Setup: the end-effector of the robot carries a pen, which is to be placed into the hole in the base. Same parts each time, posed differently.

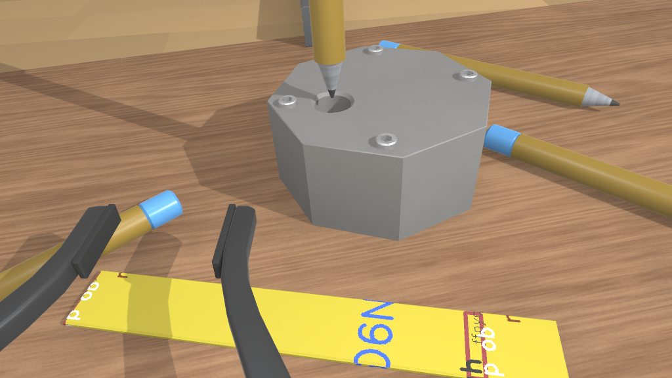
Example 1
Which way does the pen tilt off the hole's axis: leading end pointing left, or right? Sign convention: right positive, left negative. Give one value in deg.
0
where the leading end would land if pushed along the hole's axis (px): [332, 101]
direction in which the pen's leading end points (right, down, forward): [0.05, 0.76, 0.65]

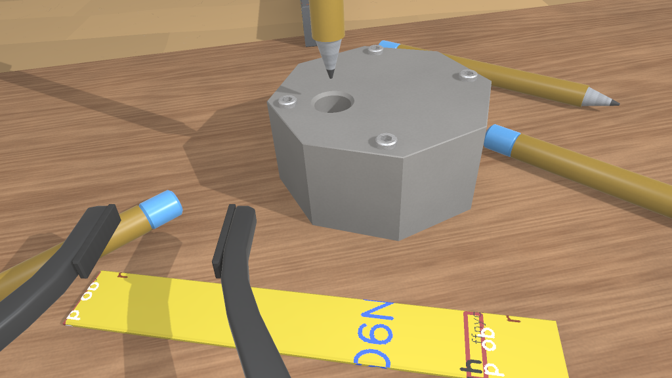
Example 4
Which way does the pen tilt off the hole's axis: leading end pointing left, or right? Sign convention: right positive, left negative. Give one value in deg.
0
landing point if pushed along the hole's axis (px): [332, 101]
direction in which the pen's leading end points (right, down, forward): [0.05, 0.76, 0.64]

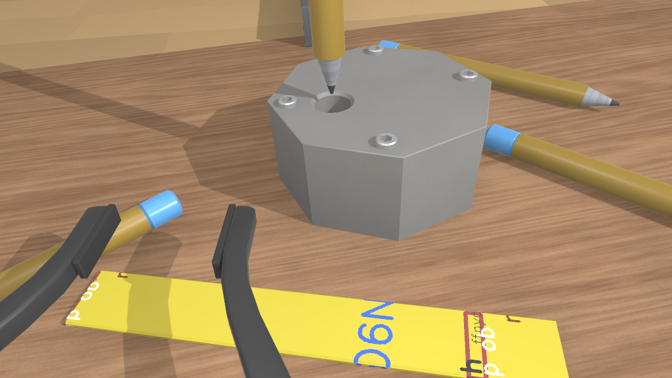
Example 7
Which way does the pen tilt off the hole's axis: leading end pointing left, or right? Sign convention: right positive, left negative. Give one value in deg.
0
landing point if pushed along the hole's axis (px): [332, 101]
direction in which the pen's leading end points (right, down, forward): [0.05, 0.76, 0.65]

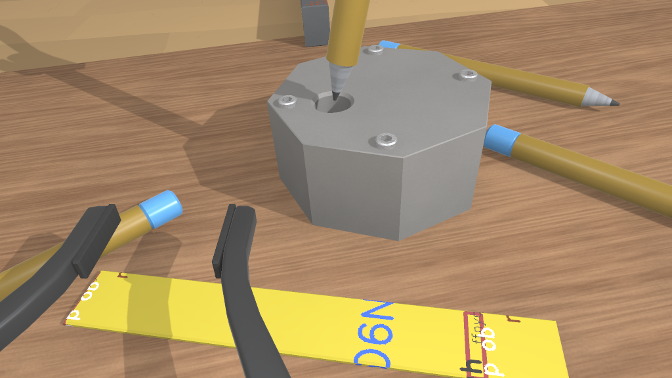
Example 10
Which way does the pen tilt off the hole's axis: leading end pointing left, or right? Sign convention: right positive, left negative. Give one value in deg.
-13
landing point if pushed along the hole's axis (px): [334, 103]
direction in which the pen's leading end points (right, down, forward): [-0.16, 0.79, 0.60]

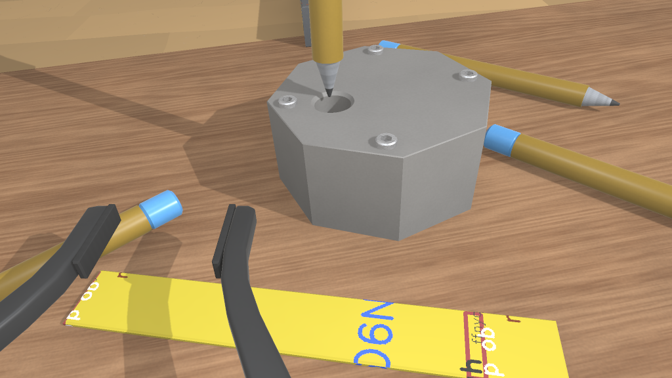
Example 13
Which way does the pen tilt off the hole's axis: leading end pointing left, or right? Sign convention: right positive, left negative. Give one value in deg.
-1
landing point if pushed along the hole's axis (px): [329, 96]
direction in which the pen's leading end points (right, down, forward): [0.03, 0.77, 0.63]

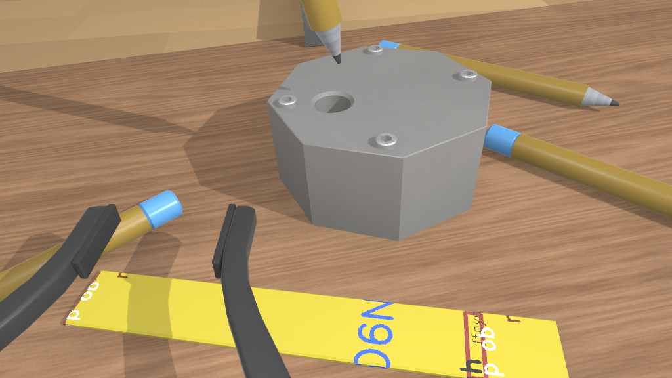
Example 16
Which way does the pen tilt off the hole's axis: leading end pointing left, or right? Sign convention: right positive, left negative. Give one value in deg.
13
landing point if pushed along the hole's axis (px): [340, 101]
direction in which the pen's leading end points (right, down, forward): [0.28, 0.66, 0.70]

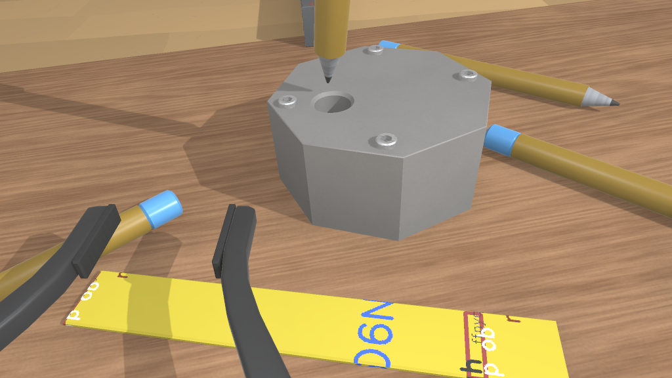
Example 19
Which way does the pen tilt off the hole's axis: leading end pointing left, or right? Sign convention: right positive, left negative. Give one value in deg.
-6
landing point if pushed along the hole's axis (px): [328, 94]
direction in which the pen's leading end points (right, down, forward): [-0.06, 0.56, 0.83]

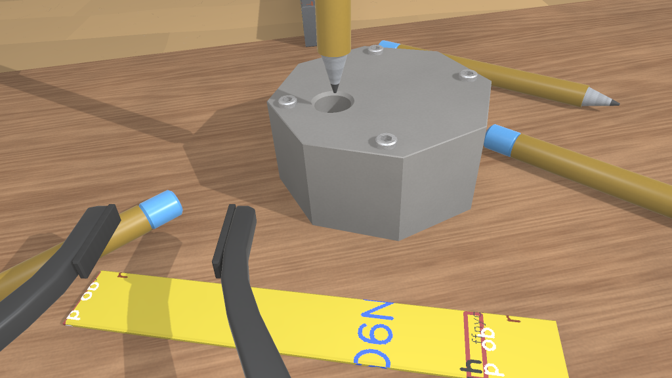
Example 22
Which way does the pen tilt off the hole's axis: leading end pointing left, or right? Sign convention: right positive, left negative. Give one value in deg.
-2
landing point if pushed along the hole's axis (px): [336, 109]
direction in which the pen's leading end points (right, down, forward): [0.02, 0.77, 0.64]
